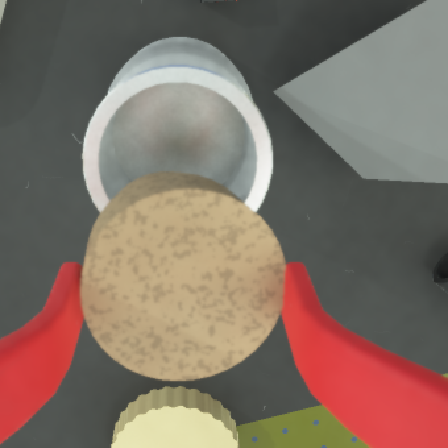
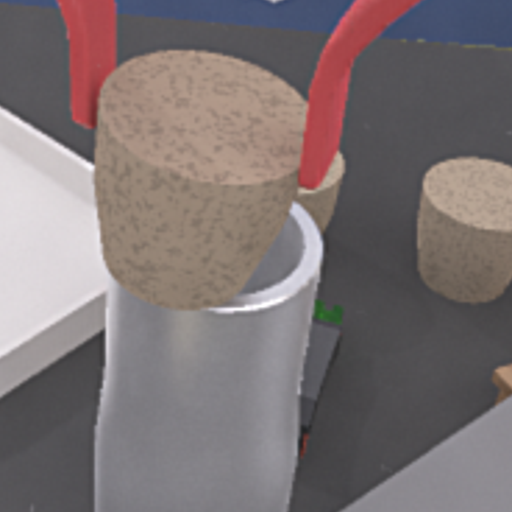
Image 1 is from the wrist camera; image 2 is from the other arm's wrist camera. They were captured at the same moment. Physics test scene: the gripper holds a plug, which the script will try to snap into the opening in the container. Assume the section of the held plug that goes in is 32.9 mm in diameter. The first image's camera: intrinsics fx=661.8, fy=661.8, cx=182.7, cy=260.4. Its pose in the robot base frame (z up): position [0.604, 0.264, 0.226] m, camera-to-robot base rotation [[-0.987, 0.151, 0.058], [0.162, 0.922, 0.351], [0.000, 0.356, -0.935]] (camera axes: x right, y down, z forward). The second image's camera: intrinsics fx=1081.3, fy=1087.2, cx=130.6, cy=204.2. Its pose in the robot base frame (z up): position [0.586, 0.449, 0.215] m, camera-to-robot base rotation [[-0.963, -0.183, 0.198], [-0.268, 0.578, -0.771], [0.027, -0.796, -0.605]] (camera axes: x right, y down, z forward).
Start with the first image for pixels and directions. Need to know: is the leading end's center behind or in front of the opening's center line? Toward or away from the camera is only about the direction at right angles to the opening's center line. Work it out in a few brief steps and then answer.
The first image: leading end at [165, 232], opening at [177, 163]
The second image: leading end at [175, 255], opening at [215, 236]
Let g be the gap along the axis, d the offset away from the first image's camera, and s the offset to the right in the first image
s ≈ -1.6 mm
In the first image it looks 14.3 mm out along the axis: 0.22 g + 0.98 d + 0.03 s = 14.3
In the second image it looks -4.1 mm out along the axis: 0.78 g - 0.58 d - 0.23 s = -4.1
Solving: g = 4.4 mm, d = 13.6 mm
Answer: Behind

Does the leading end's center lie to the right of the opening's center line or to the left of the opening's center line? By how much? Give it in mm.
Left, 1.6 mm

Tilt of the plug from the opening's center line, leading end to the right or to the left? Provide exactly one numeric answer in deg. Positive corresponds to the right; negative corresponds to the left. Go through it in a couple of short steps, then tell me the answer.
Leading end at [165, 232]
30 mm back along its center line: [184, 288]
If it were straight, that would be at [161, 288]
The difference has a component of 23.2 px to the right
At about 5.94 px/mm, that's 23.2 / 5.94 = 3.9 mm
Its tail end leans asin(3.9 / 30) = 7° that way, so its leading end points to the left
Answer: -7

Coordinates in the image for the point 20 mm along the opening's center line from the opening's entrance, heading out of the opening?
[176, 188]

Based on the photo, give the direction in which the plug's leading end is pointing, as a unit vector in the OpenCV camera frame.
[-0.13, -0.36, 0.93]

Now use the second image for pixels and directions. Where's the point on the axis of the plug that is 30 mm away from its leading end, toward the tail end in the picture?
[208, 117]

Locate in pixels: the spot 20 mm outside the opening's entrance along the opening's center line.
[223, 146]

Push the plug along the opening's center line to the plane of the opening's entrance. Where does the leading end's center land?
[174, 275]

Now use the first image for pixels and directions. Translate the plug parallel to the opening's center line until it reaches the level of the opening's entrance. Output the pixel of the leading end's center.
[166, 225]
